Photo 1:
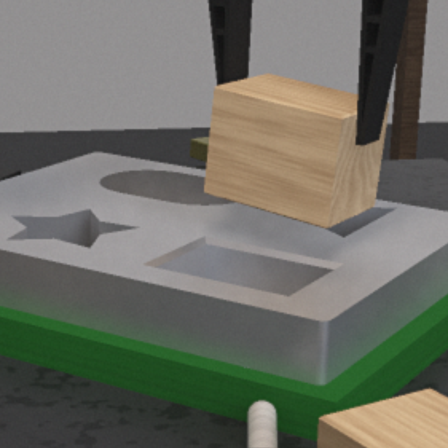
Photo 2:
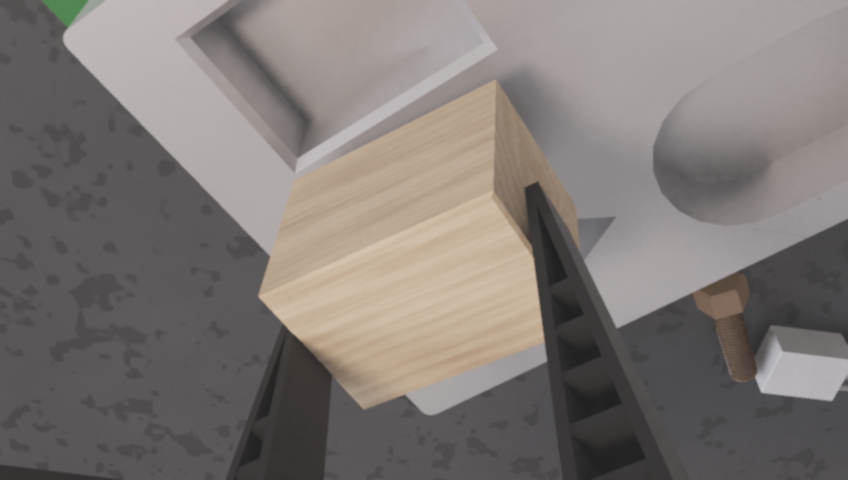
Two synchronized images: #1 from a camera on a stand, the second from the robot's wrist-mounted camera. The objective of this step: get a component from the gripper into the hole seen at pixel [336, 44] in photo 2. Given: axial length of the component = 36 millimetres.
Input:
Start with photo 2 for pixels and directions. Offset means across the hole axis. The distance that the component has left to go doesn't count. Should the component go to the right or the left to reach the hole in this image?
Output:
The left
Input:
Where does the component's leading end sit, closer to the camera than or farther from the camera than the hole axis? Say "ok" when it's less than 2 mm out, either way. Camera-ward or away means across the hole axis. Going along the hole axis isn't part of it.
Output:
Farther
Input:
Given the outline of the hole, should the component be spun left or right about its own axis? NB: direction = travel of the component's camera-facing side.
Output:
Left
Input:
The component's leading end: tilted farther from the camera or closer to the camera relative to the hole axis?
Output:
Closer
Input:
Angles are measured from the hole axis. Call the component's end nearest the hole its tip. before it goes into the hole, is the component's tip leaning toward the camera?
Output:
yes
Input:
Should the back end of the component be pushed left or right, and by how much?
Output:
Right, 4°
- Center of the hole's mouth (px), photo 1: (243, 264)
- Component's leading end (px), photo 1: (289, 200)
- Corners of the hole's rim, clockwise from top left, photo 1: (150, 264), (206, 238), (336, 264), (286, 293)
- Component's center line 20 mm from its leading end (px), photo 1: (296, 142)
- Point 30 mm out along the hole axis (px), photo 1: (247, 171)
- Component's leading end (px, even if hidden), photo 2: (434, 190)
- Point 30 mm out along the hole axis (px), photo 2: (323, 117)
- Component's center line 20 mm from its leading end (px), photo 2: (428, 253)
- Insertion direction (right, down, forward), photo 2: [0.00, -0.59, 0.81]
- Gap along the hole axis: 13.2 mm
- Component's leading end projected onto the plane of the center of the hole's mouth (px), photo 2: (434, 157)
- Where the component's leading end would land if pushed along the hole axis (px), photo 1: (287, 239)
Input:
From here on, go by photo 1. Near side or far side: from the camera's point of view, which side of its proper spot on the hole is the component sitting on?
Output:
Far side
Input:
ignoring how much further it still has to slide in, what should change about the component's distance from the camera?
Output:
make it closer
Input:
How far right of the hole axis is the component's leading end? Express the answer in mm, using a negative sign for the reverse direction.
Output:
13.8
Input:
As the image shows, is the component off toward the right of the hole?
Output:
Yes
